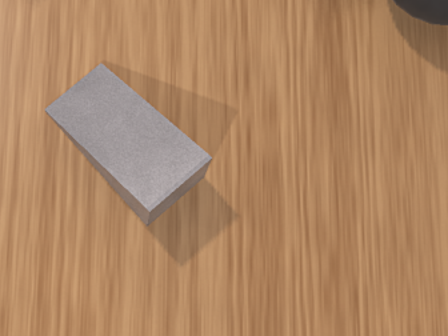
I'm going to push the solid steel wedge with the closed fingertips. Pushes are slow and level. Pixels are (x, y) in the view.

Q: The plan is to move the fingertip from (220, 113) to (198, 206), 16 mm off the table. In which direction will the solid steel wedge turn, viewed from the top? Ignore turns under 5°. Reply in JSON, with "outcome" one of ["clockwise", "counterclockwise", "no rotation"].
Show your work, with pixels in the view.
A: In the view, it goes mostly down.
The center of mass is at (138, 153).
The push's line passes right of the center of mass.
Pushing down, right of the center of mass, turns it clockwise.
Answer: {"outcome": "clockwise"}
